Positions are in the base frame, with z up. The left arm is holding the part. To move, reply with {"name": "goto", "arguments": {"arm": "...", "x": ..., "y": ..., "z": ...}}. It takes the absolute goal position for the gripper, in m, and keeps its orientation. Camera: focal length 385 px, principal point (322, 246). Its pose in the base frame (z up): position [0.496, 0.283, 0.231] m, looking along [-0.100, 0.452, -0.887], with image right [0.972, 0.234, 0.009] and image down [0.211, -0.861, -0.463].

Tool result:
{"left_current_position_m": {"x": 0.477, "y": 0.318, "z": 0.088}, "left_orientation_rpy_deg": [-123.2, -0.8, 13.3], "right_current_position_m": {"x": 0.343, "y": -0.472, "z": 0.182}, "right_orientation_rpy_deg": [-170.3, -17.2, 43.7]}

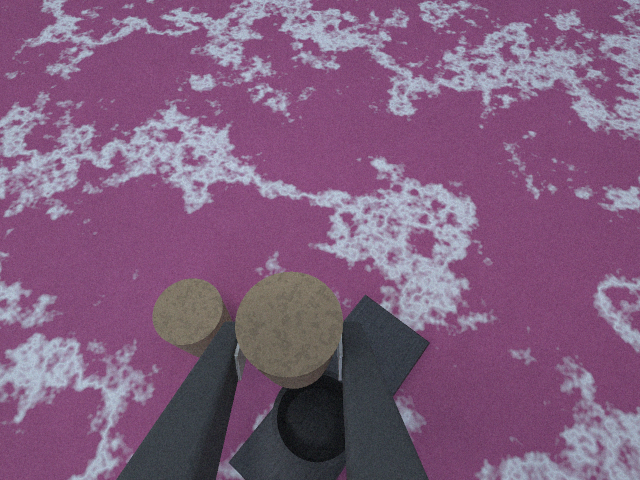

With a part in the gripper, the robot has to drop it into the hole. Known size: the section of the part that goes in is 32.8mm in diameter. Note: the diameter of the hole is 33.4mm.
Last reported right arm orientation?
[-170.3, -17.2, 43.7]

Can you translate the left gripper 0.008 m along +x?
{"name": "goto", "arguments": {"arm": "left", "x": 0.485, "y": 0.318, "z": 0.088}}
